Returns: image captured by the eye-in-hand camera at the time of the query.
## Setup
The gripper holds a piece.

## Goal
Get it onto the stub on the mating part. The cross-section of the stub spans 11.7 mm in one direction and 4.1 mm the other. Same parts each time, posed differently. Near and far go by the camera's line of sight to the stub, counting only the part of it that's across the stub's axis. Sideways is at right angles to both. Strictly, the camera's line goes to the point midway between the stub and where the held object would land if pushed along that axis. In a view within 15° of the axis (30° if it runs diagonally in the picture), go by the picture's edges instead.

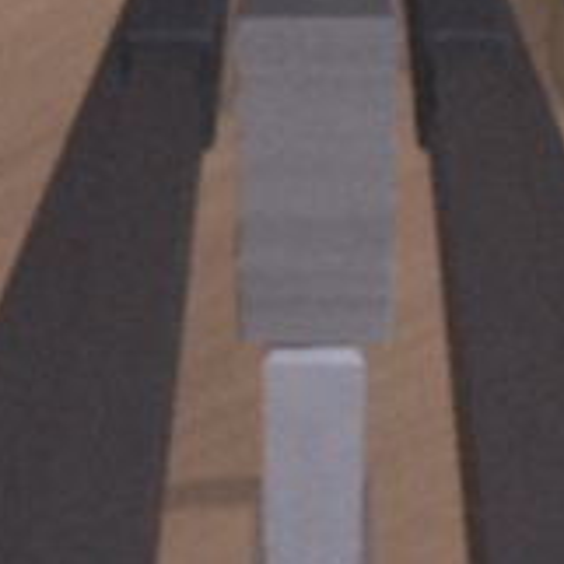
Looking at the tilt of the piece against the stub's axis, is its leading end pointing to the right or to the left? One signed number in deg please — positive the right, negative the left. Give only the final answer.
0

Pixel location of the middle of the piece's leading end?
(314, 305)

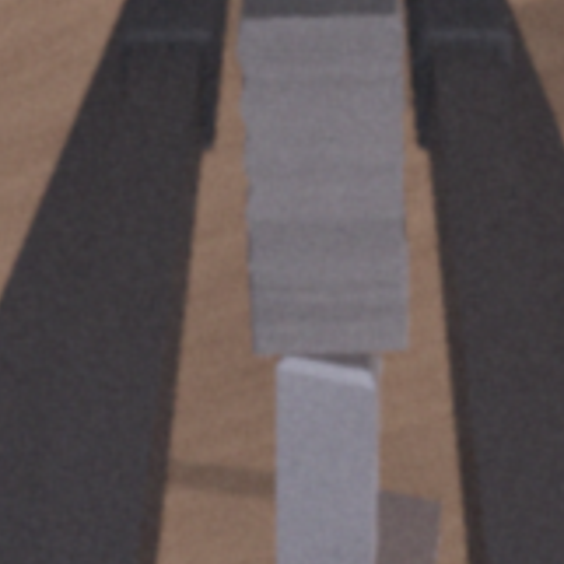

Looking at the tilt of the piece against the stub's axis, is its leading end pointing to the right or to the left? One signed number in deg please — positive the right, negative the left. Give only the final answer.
+2

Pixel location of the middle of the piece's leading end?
(330, 315)

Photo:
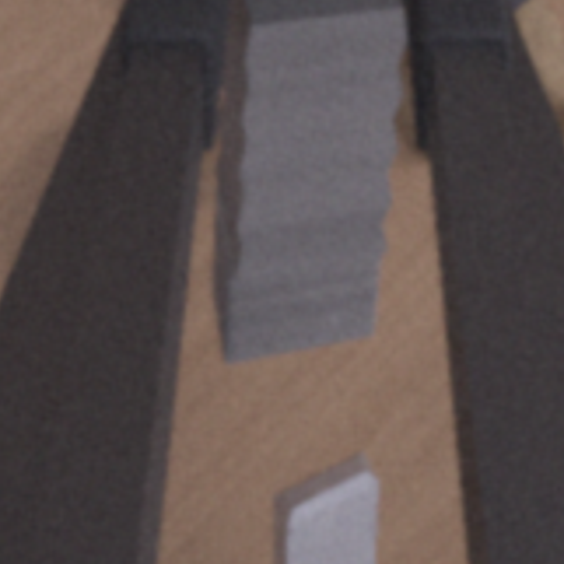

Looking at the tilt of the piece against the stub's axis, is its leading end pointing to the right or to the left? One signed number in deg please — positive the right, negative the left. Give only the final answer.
-2

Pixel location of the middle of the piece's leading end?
(292, 313)

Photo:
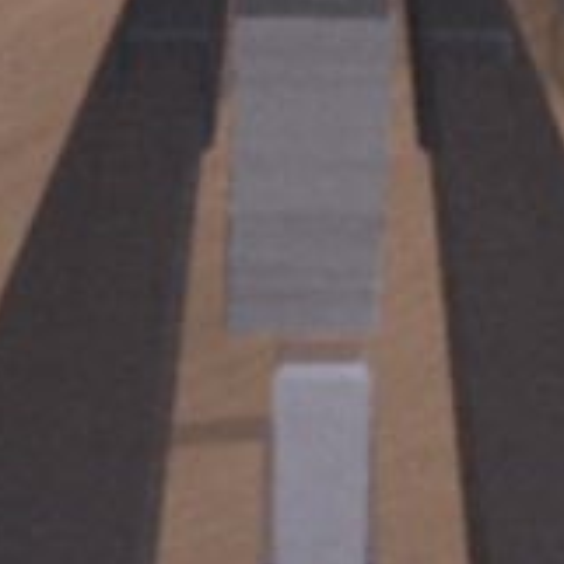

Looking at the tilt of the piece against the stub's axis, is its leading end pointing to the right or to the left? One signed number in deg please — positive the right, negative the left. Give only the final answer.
-2

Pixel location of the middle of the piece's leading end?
(300, 296)

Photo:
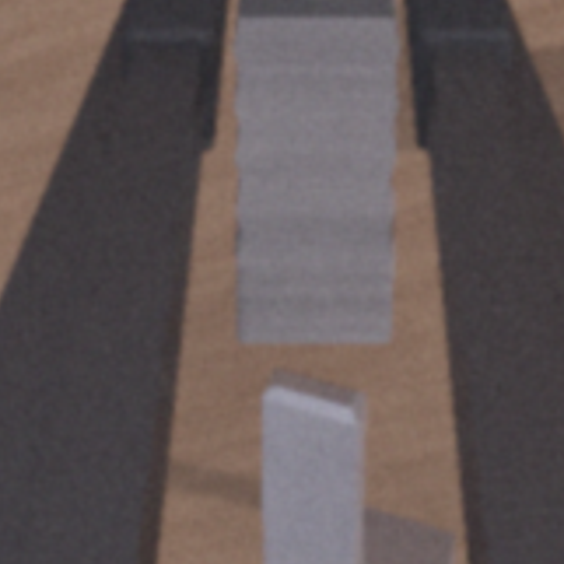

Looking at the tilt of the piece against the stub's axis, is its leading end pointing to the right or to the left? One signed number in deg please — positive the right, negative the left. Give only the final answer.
0

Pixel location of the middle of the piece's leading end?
(314, 305)

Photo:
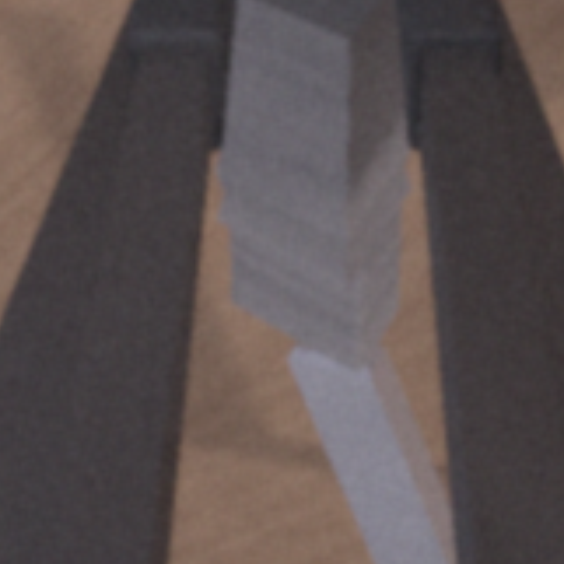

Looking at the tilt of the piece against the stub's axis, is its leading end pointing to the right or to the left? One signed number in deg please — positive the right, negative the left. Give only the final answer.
-16

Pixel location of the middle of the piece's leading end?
(314, 305)

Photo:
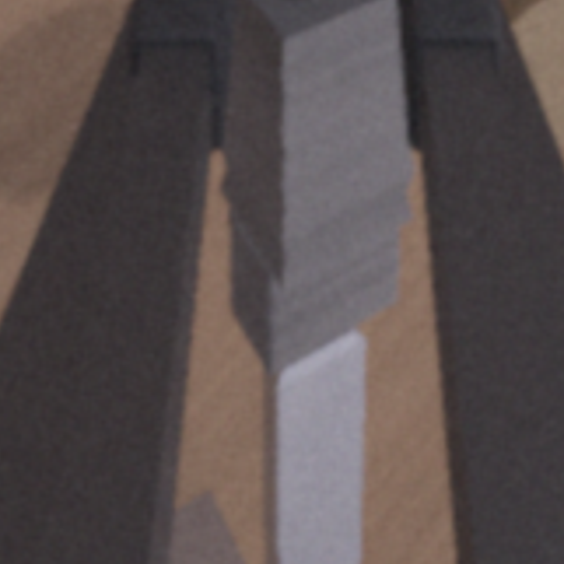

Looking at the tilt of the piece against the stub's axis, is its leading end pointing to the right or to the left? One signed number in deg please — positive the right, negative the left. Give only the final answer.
0

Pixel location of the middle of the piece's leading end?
(314, 305)

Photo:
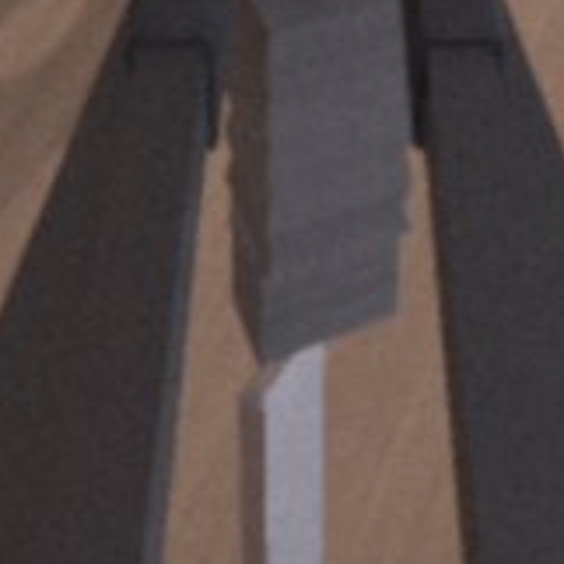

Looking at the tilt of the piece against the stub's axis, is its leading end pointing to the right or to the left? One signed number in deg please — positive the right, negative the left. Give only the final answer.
0

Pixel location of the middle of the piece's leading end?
(314, 305)
